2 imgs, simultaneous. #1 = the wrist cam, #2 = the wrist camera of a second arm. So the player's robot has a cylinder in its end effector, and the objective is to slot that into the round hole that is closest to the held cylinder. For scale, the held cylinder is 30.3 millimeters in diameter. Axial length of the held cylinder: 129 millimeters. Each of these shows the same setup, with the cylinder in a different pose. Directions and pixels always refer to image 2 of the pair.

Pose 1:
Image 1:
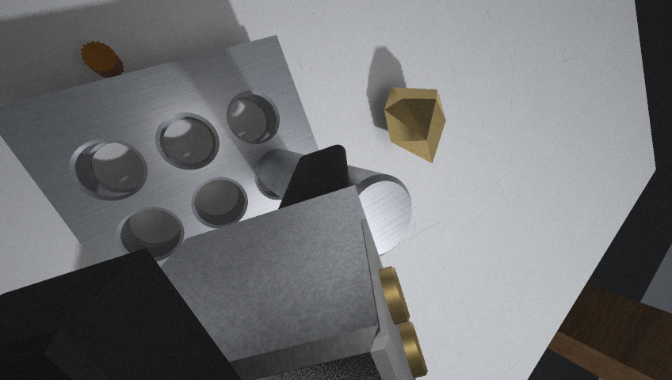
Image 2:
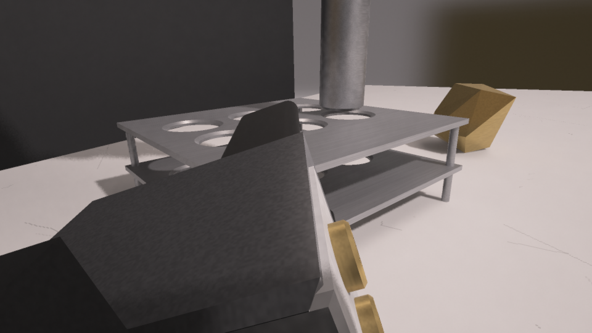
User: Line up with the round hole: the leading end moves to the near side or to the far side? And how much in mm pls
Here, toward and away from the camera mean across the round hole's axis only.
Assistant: near side, 4.1 mm

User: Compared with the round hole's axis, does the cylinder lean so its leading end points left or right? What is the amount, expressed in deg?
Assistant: left, 1°

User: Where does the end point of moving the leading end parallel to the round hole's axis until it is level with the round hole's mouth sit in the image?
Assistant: (340, 113)

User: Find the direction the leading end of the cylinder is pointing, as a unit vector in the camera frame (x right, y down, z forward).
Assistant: [0.01, 0.93, 0.37]

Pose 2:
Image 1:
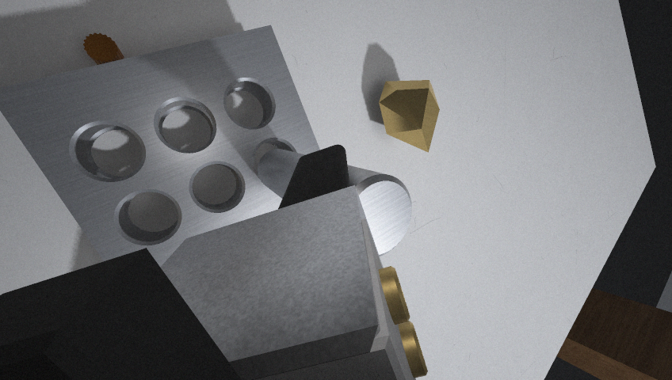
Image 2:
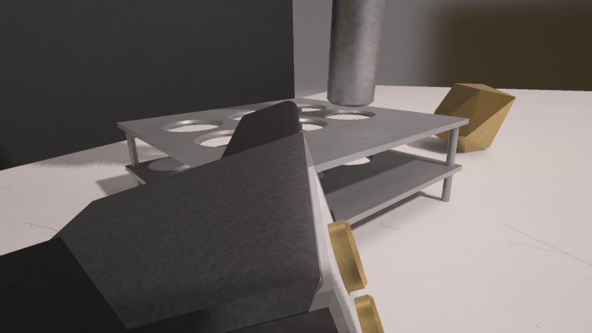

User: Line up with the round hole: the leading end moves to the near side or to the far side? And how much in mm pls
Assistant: far side, 5.7 mm

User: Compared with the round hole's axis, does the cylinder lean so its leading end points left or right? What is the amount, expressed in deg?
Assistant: left, 3°

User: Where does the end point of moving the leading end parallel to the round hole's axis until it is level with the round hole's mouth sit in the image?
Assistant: (349, 115)

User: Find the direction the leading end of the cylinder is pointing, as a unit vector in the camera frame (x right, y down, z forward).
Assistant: [-0.01, 0.91, 0.42]

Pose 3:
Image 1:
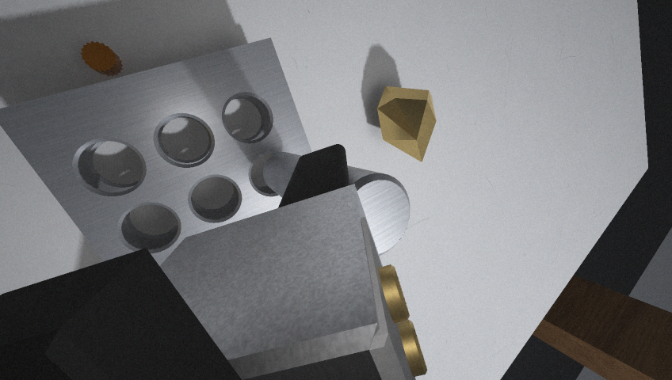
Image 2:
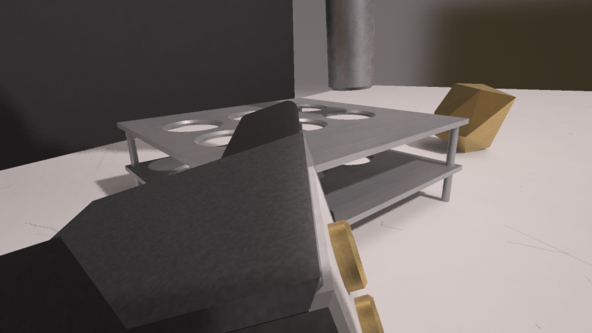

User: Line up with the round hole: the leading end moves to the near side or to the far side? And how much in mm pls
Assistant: near side, 5.0 mm

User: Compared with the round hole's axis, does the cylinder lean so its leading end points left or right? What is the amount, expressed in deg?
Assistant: right, 3°

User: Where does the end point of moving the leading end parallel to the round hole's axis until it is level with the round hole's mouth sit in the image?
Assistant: (350, 113)

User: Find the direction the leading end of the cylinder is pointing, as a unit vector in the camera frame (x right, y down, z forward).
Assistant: [0.07, 0.95, 0.31]

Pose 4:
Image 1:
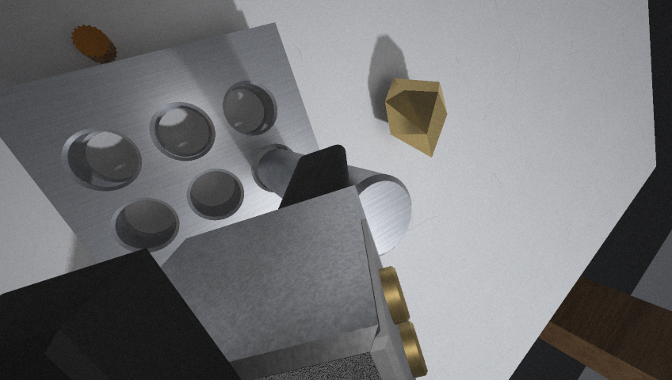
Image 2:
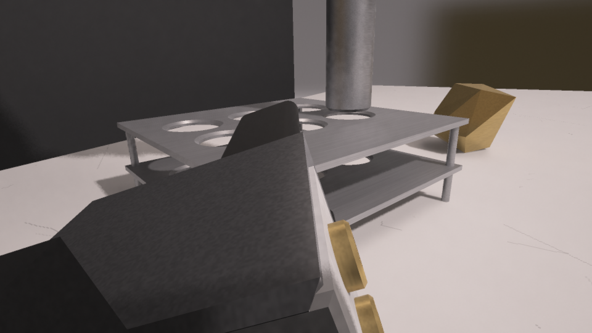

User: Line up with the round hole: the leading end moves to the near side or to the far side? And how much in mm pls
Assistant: 0.0 mm

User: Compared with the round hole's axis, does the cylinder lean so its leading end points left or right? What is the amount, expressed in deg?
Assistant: 0°

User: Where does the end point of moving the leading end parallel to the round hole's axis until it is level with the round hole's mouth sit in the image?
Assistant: (347, 114)

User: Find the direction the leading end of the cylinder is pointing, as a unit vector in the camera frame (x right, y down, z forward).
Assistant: [0.03, 0.95, 0.32]
